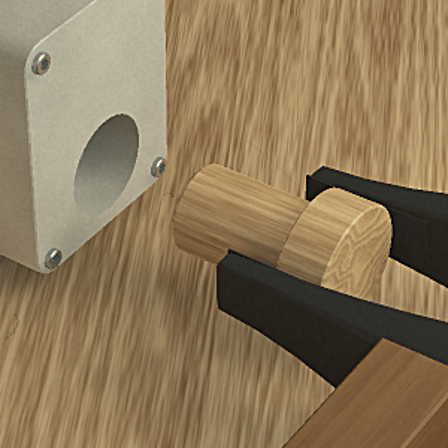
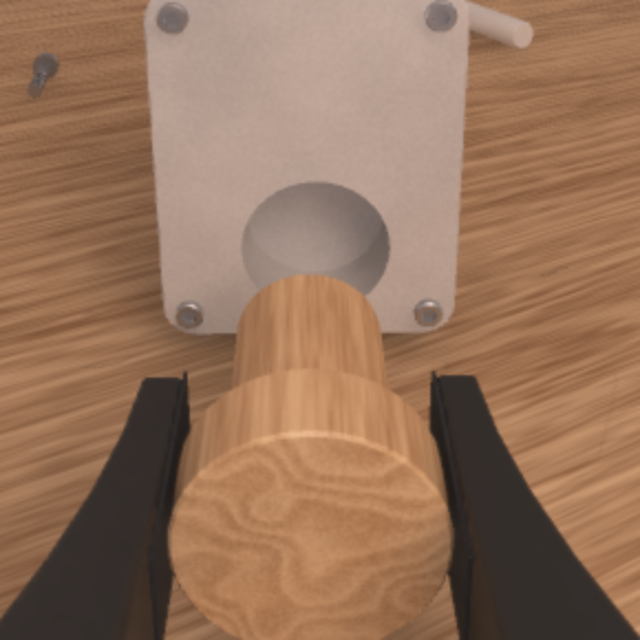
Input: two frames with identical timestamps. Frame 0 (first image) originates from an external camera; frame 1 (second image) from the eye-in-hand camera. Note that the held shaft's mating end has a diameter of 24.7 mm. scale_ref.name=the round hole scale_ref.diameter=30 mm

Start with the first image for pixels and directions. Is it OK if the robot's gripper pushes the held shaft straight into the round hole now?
Yes. It's lined up and straight, so slide it straight in.
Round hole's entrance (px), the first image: x=106, y=165
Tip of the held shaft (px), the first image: x=193, y=205
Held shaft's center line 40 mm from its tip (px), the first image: x=323, y=259
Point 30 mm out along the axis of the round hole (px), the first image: x=197, y=203
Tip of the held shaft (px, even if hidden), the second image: x=308, y=330
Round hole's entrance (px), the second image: x=315, y=249
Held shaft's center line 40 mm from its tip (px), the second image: x=310, y=496
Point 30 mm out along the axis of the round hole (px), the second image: x=317, y=333
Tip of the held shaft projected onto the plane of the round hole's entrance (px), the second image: x=308, y=246
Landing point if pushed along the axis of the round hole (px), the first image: x=103, y=166
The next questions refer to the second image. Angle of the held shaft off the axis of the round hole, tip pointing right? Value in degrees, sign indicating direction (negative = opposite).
0
